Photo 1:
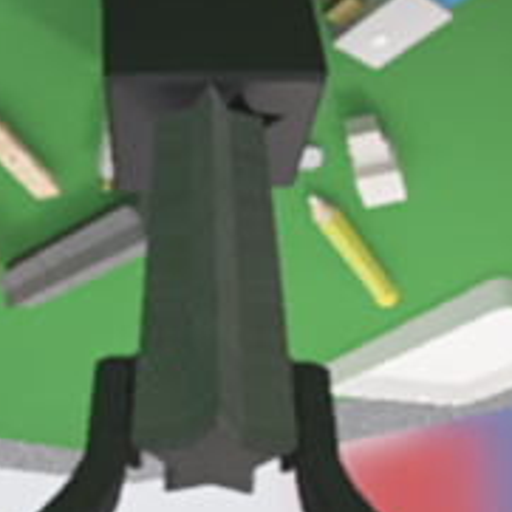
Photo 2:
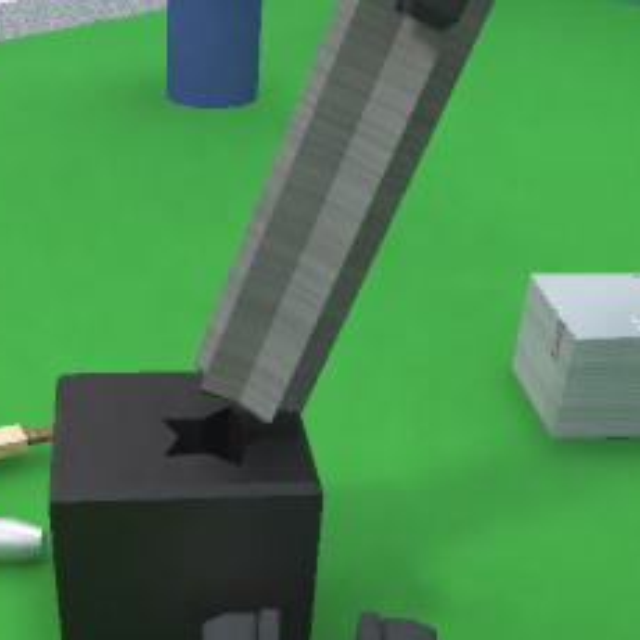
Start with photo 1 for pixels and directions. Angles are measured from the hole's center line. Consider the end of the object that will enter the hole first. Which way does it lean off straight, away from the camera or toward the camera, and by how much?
Away from the camera, 22°
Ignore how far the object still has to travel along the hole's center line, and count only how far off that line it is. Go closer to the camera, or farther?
Farther.
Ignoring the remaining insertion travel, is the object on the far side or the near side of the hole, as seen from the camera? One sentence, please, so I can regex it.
It is on the near side.
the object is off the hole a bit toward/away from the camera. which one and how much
toward, 6.5 mm
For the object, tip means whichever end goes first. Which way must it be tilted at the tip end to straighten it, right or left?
left
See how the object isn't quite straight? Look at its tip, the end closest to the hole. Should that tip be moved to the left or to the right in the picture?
Left
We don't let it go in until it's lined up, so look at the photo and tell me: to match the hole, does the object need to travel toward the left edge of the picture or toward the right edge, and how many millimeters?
Toward the right edge, 5.8 mm
